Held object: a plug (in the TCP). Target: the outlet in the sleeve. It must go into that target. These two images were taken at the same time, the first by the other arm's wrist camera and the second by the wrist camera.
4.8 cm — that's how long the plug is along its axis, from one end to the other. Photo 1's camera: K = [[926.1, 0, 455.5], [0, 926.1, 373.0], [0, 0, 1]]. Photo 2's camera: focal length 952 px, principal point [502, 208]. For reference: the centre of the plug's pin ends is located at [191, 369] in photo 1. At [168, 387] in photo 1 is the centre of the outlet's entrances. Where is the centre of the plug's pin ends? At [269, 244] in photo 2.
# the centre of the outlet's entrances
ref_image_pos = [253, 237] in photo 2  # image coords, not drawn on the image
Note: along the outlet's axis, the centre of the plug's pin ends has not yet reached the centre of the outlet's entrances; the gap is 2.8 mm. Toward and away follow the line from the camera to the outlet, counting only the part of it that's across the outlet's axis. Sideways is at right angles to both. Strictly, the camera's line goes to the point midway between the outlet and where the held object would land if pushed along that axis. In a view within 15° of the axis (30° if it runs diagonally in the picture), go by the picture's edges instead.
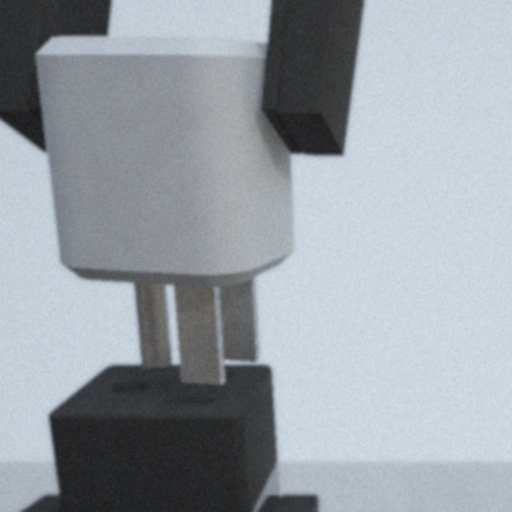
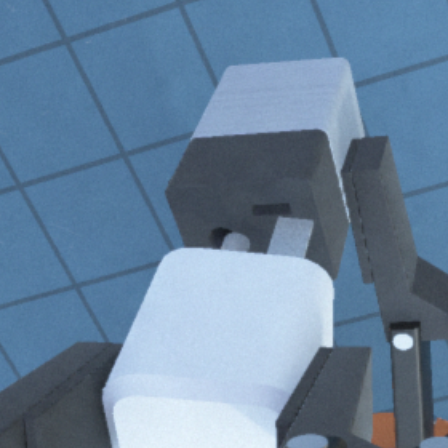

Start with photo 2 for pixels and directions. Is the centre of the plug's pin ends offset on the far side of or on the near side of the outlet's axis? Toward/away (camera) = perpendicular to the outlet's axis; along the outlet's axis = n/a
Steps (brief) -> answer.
Photo 2: tip at [269, 244], outlet at [253, 237]
Photo 1: tip at [191, 369], outlet at [168, 387]
Let g be the gap along the axis, d the offset away from photo 2's camera, and s the offset to the right in photo 2
s ≈ 3.2 mm
In photo 2 it looks 0.3 mm out along the axis: 0.67 g + 0.74 d - 0.01 s = 0.3
In photo 1 it looks 2.4 mm out along the axis: 0.95 g - 0.21 d - 0.22 s = 2.4
Solving: g = 2.8 mm, d = -2.1 mm
So: Near side

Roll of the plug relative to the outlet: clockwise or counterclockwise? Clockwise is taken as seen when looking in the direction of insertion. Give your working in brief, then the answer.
Across its tip, its midline runs from [225, 239] to [312, 248]
Matched to the outlet, that would run from [226, 246] to [311, 241]
So it's rolled about 12° clockwise
So: Clockwise
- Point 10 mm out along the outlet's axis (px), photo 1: [162, 325]
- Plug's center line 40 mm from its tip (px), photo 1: [171, 101]
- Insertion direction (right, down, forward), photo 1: [0.00, 0.95, 0.30]
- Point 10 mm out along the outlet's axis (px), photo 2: [241, 271]
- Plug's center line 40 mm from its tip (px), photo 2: [217, 407]
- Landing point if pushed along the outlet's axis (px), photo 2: [272, 234]
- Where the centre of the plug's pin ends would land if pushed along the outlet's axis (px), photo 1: [193, 386]

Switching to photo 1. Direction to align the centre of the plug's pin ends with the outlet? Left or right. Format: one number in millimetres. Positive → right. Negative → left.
-3.7
